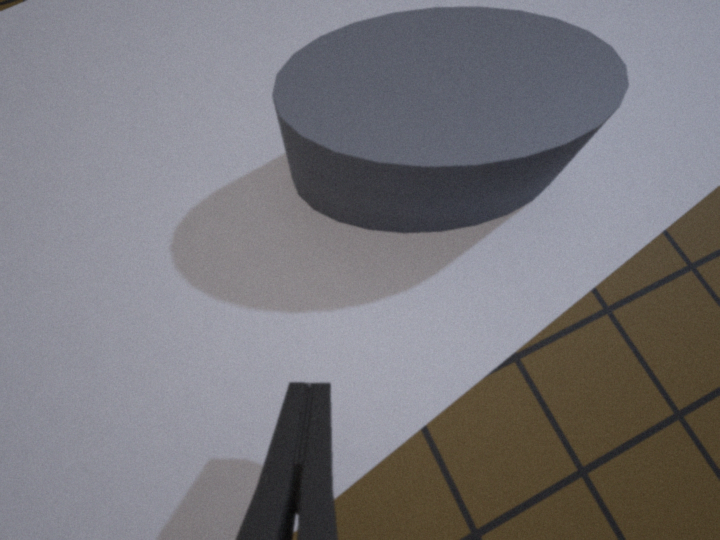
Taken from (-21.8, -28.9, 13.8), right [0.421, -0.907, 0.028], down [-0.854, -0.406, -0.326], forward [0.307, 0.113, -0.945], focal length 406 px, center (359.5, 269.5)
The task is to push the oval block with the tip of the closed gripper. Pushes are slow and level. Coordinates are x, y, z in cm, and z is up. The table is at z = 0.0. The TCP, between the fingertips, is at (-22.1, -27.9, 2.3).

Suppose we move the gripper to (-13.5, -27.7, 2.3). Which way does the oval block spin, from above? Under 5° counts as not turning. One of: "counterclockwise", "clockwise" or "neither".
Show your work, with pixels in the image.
The push goes from (310, 406) to (423, 156).
In the image, it goes mostly up.
The center of mass is at (438, 128).
The push's line passes through the center of mass.
Pushing up, through the center of mass, slides it with almost no turn.
Answer: neither
